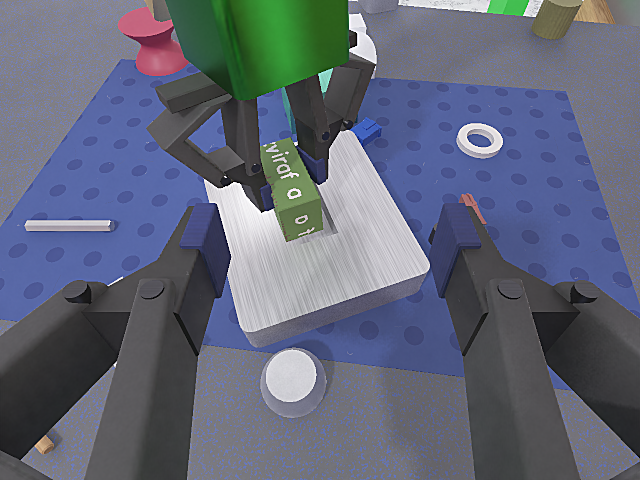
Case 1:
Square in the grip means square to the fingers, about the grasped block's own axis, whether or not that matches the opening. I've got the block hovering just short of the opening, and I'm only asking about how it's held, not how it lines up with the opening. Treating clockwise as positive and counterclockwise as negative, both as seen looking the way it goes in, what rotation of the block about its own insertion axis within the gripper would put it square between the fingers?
-15°
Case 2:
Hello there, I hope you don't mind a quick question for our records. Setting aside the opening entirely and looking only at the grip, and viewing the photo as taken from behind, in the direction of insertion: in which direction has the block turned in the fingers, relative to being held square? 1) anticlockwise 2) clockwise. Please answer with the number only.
2
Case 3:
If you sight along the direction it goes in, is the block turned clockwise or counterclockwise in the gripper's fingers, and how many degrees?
Clockwise, 15 degrees
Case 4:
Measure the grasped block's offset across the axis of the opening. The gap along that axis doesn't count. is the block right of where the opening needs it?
no
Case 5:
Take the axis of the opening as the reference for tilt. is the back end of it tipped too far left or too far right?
left
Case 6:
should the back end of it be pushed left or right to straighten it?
right
